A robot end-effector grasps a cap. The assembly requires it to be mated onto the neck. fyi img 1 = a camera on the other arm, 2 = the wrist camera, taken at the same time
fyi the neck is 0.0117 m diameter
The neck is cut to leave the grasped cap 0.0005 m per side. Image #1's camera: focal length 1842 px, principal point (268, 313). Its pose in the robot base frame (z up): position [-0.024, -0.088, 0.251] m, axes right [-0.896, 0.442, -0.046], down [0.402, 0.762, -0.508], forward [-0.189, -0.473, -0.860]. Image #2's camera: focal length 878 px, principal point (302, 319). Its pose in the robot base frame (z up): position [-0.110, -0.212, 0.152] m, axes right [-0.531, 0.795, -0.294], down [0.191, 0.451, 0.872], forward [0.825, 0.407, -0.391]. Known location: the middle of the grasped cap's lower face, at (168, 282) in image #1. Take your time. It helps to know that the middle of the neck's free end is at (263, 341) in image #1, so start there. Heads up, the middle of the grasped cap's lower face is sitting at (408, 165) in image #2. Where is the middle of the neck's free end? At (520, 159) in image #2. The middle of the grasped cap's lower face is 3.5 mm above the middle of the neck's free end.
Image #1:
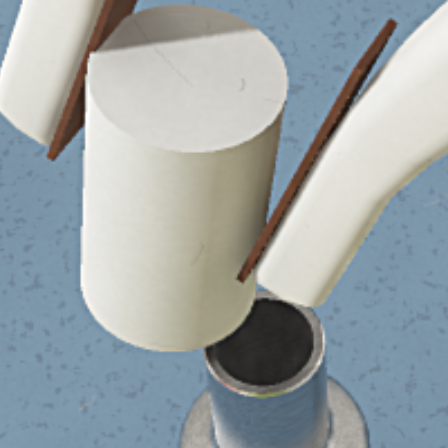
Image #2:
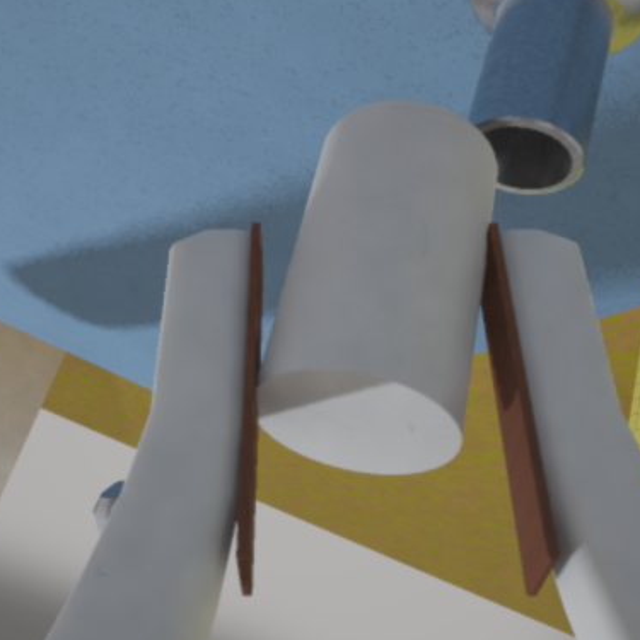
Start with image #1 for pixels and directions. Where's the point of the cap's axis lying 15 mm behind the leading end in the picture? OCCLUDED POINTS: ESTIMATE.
(178, 179)
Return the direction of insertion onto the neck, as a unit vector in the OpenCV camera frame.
[0.05, 0.51, 0.86]
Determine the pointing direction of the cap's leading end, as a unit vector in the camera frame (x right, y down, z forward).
[-0.10, 0.59, 0.80]
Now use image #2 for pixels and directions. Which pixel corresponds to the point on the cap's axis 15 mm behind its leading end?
(382, 291)
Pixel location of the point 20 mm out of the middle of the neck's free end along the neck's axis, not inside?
(474, 346)
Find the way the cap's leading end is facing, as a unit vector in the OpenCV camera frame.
[0.22, -0.81, 0.54]
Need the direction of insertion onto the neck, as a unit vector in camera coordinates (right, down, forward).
[0.29, -0.87, 0.39]
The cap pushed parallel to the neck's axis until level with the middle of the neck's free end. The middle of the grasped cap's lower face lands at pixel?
(417, 135)
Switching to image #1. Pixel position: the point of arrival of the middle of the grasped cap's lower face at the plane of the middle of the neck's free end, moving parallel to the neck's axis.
(172, 301)
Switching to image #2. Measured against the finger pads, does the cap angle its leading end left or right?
Right
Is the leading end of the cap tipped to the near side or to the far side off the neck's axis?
Far side
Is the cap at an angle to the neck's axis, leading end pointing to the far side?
Yes
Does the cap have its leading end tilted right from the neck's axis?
No
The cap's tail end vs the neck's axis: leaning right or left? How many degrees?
5° right
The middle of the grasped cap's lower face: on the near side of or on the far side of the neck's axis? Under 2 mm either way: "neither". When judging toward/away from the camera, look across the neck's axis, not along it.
neither
